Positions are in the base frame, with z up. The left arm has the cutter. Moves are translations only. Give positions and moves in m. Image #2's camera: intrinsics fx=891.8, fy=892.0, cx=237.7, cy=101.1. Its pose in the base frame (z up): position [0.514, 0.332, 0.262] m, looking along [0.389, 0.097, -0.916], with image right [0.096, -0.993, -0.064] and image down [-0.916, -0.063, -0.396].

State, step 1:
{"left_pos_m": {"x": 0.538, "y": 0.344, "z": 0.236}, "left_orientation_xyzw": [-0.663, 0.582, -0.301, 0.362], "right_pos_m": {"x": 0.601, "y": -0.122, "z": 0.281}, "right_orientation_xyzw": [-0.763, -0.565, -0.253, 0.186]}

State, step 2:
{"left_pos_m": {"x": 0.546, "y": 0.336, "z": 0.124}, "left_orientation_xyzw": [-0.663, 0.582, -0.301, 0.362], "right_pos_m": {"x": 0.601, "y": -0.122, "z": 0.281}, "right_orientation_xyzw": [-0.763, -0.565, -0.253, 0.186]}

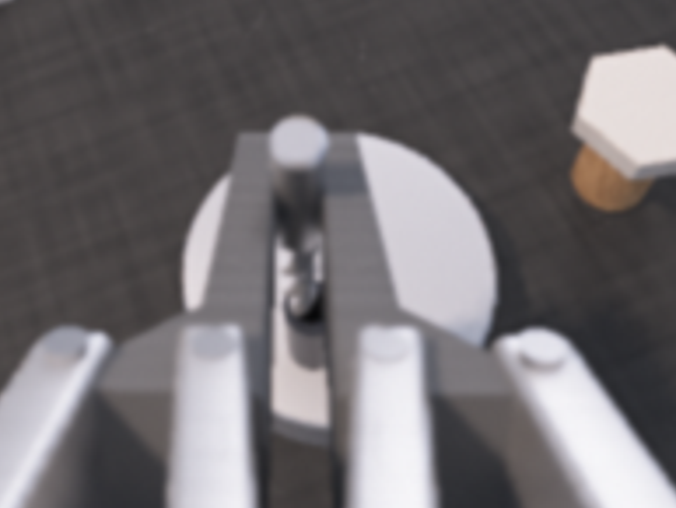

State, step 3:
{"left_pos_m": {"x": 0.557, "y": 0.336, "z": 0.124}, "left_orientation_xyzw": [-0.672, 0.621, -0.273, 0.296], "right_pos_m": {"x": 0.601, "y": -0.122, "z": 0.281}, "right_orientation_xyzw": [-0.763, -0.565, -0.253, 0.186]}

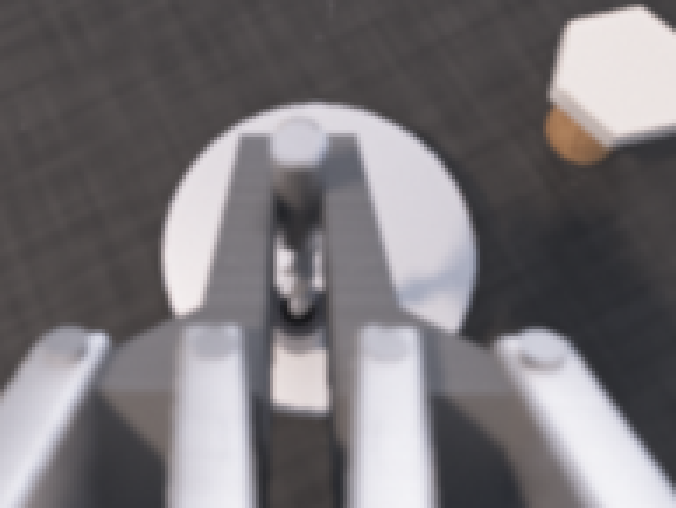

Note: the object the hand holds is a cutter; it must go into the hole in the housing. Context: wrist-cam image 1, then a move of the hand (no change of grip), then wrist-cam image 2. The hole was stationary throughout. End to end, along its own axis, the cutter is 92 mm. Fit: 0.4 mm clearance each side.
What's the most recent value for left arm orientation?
[-0.672, 0.621, -0.273, 0.296]
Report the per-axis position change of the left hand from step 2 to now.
{"x": 0.011, "y": 0.000, "z": 0.000}
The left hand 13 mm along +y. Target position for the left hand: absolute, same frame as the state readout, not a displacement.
{"x": 0.557, "y": 0.349, "z": 0.124}
